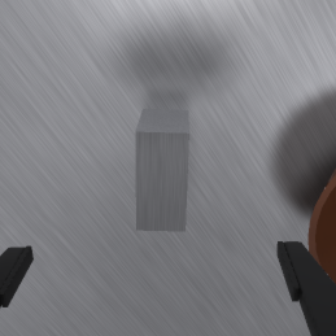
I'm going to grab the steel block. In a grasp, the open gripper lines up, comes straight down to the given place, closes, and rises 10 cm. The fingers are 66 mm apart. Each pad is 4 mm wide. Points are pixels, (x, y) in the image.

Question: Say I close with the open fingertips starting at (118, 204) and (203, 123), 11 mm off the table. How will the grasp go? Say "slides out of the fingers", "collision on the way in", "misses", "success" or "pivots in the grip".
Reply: success
